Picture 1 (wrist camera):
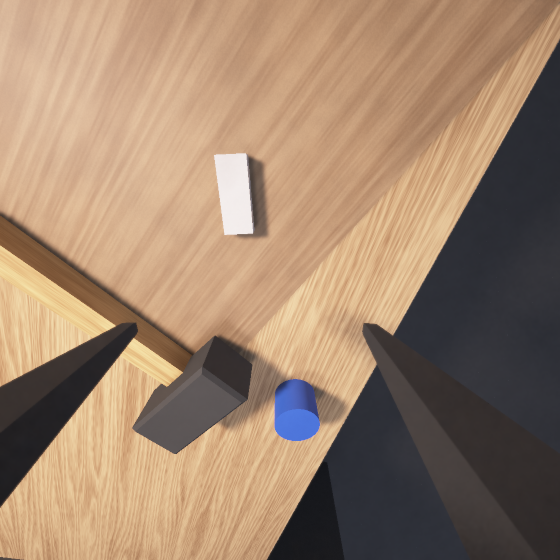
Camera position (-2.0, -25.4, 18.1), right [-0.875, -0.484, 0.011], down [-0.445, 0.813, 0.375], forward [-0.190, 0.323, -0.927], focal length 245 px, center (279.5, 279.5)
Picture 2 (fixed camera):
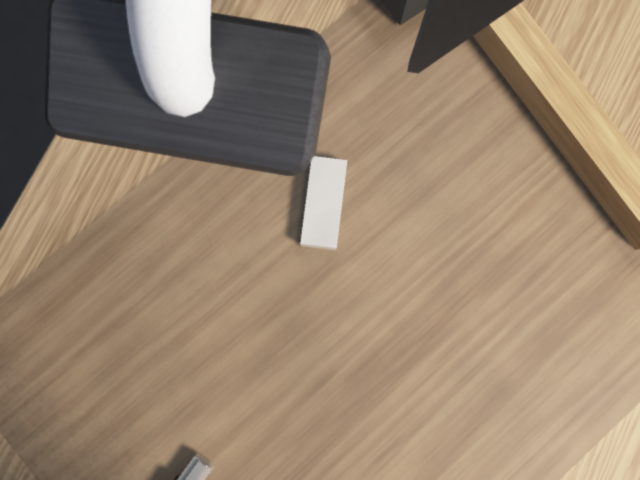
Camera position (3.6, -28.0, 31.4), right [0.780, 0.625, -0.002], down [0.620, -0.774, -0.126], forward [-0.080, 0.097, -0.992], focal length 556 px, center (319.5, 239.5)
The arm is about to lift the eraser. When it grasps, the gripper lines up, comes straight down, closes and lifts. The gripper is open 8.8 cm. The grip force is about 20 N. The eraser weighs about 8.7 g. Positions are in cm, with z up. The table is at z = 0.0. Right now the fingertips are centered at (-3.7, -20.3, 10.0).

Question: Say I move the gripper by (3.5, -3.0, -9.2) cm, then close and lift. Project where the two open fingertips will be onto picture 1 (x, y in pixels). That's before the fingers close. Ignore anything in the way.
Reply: (170, 195) and (302, 197)

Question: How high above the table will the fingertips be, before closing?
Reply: 0.8 cm

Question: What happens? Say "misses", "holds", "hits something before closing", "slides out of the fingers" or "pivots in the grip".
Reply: holds
